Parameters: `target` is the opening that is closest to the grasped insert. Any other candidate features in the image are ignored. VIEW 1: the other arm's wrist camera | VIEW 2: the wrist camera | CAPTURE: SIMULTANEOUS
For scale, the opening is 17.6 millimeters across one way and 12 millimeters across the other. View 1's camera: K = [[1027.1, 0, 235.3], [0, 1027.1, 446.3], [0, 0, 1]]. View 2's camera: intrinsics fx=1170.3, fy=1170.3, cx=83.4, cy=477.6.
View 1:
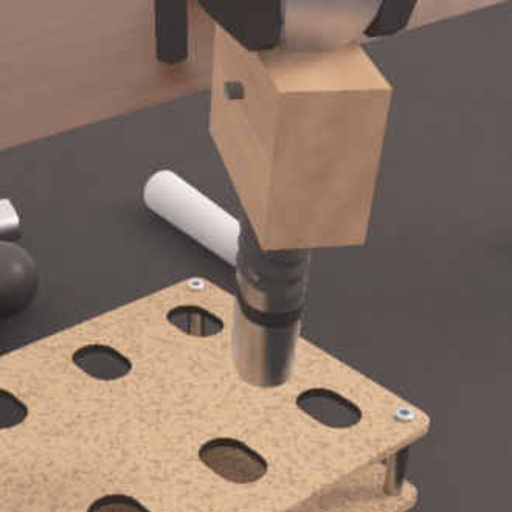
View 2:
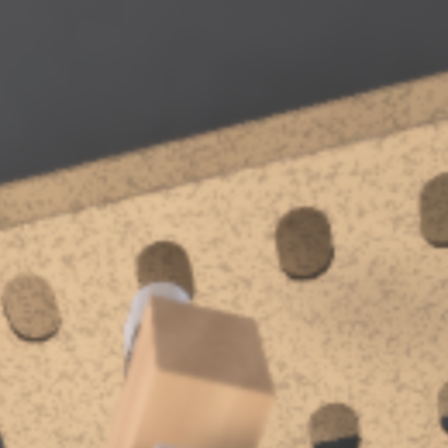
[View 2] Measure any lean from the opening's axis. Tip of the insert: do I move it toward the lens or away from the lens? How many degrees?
Toward the lens, 5°
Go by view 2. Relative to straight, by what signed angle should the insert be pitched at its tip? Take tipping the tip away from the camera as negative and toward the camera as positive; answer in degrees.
+5°
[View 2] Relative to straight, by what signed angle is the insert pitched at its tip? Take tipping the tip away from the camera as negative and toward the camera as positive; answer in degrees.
-5°
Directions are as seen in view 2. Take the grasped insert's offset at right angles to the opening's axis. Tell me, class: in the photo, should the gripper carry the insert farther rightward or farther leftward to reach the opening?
It should carry it farther rightward.
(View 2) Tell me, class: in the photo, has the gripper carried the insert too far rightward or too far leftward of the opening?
It has carried it too far leftward.
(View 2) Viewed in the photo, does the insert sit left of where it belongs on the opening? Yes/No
Yes
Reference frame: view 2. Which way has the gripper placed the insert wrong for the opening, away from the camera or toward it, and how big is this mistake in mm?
Toward the camera, 5 mm.
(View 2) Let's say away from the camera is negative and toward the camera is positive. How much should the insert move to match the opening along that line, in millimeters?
-5 mm
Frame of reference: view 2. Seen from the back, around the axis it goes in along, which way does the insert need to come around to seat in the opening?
Counterclockwise
